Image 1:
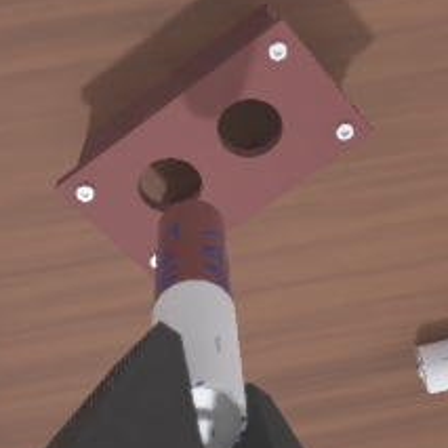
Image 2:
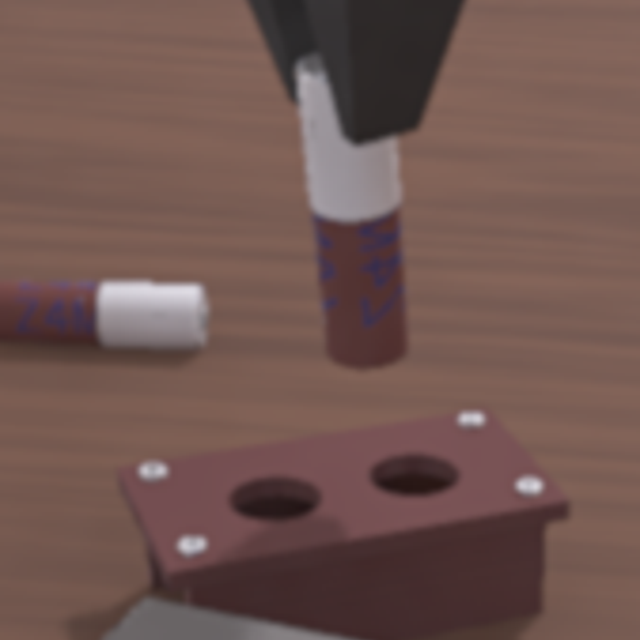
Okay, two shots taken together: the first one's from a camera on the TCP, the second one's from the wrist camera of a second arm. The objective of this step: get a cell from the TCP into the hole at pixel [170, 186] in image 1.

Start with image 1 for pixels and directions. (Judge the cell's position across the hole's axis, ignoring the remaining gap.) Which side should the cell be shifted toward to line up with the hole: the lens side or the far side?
the far side
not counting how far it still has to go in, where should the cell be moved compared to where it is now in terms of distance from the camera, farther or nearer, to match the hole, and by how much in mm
farther, 7.4 mm
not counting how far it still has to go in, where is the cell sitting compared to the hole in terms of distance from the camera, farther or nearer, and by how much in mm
nearer, 7.4 mm
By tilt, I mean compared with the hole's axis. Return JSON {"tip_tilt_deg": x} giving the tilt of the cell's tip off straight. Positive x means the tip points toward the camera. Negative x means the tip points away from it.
{"tip_tilt_deg": -6}
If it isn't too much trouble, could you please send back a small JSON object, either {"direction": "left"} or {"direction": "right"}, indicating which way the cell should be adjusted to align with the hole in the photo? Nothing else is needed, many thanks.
{"direction": "left"}
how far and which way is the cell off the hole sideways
5.3 mm right
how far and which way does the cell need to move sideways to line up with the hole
5.3 mm left
